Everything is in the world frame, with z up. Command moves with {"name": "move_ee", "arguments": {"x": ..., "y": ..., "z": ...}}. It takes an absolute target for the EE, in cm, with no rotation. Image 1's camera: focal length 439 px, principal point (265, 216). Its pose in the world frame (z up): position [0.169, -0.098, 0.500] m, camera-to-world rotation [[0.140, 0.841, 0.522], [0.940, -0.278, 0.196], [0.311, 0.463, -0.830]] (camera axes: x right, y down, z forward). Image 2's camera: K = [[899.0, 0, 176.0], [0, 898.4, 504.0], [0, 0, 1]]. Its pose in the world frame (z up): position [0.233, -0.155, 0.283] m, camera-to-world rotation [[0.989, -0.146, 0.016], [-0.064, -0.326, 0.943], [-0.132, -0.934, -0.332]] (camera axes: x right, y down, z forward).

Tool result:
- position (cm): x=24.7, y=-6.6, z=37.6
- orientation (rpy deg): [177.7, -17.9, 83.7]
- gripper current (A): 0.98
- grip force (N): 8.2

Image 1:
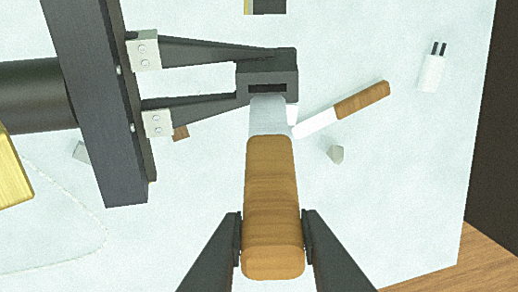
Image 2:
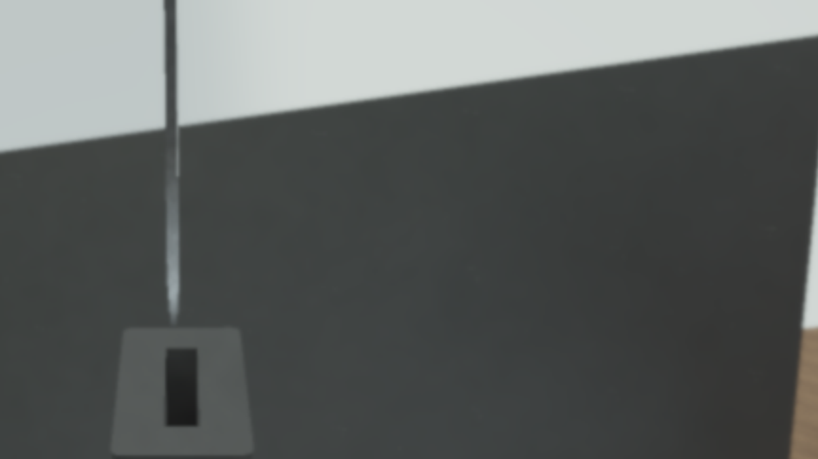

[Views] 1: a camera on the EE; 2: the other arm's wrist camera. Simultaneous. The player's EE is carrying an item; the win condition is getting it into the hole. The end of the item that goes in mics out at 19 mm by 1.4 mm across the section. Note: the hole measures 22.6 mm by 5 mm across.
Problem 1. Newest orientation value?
[177.7, -17.9, 83.7]
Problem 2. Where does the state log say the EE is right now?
x=24.7, y=-6.6, z=37.6
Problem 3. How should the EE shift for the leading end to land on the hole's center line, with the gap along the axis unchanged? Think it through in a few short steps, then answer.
Now at x=24.7, y=-6.6, z=37.6
Move by x=0.1, y=0.0, z=0.0
x: 24.7 + 0.1 = 24.8
y: -6.6 + 0.0 = -6.6
z: 37.6 + 0.0 = 37.6
Answer: {"name": "move_ee", "arguments": {"x": 24.8, "y": -6.6, "z": 37.6}}
